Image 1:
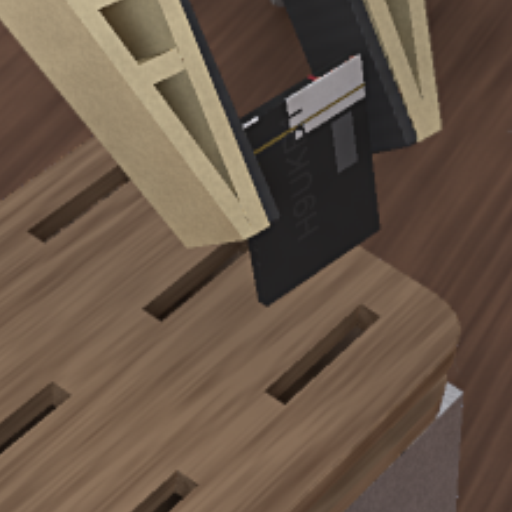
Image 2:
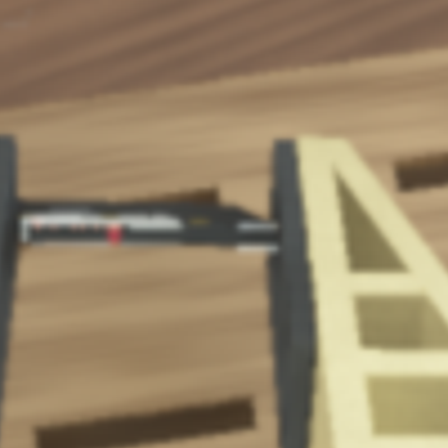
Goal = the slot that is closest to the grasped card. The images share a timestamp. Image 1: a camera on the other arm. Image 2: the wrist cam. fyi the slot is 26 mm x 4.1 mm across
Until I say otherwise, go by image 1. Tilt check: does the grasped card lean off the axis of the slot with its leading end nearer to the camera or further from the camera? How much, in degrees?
6 deg nearer
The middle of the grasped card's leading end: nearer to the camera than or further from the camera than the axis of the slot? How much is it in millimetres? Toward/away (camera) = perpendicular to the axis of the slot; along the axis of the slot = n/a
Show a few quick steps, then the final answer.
Leading end at [320, 266], slot at [323, 353]
Gap along the axis ≈ 18.8 mm
Pushed straight in, it lands at [305, 347]
Its miss has a component of 2.0 px further from the camera
Scale that way ≈ 4.6 px/mm
Offset = 2.0 / 4.6 = 0.4 mm
So: 0.4 mm further
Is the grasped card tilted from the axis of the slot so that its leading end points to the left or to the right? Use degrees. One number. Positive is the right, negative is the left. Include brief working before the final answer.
Leading end at [320, 266]
30 mm back along its center line: [296, 100]
If it were straight, that would be at [348, 117]
The difference has a component of 54.7 px to the left
At about 7.08 px/mm, that's 54.7 / 7.08 = 7.7 mm
Its tail end leans asin(7.7 / 30) = 15° that way, so its leading end points to the right
So: 15
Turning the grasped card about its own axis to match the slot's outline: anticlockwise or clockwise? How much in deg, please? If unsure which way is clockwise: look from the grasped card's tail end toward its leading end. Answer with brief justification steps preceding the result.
Across its leading end, its midline runs from [263, 305] to [376, 228]
Matched to the slot, that would run from [272, 310] to [366, 224]
So it's rolled about 10° clockwise
So: 10 deg anticlockwise
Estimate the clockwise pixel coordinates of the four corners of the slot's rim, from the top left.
[264, 391], [361, 303], [381, 316], [284, 405]
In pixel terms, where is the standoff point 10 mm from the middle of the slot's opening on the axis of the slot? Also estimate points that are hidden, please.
[332, 310]
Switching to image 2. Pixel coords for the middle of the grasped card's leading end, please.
[125, 210]
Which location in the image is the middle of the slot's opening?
[113, 218]
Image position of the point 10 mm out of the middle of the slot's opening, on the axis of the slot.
[112, 201]
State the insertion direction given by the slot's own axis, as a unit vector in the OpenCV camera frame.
[-0.02, 0.23, 0.97]
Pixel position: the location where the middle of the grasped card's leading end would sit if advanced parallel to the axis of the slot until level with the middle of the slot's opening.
[126, 241]
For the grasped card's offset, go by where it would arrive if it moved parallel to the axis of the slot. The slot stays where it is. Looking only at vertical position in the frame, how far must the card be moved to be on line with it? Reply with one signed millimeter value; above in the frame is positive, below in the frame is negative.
+2.7 mm
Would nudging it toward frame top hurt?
No
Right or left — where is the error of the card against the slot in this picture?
Right
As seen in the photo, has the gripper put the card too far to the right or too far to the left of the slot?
It has put it too far to the right.
